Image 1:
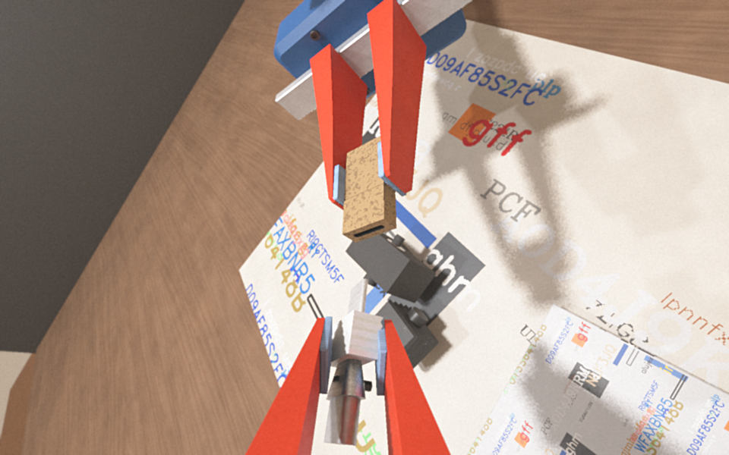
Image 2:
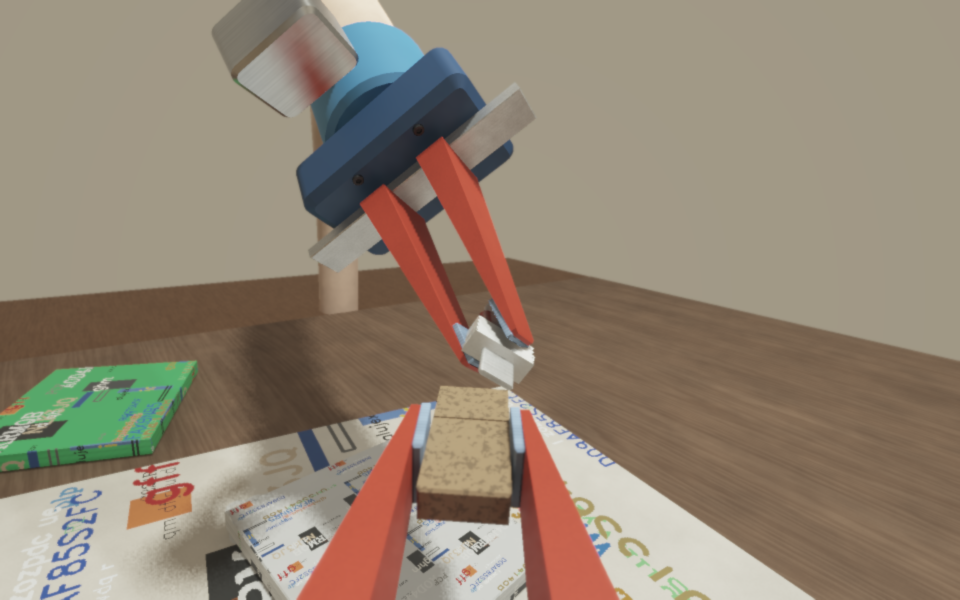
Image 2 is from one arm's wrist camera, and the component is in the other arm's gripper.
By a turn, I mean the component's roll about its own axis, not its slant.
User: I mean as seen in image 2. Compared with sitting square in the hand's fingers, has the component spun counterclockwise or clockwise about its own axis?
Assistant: counterclockwise
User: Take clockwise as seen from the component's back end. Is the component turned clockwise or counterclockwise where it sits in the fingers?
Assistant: clockwise
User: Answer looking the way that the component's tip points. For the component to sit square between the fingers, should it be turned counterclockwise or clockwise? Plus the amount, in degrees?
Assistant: 21 degrees counterclockwise
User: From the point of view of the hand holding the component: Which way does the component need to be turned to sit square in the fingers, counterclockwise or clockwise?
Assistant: counterclockwise
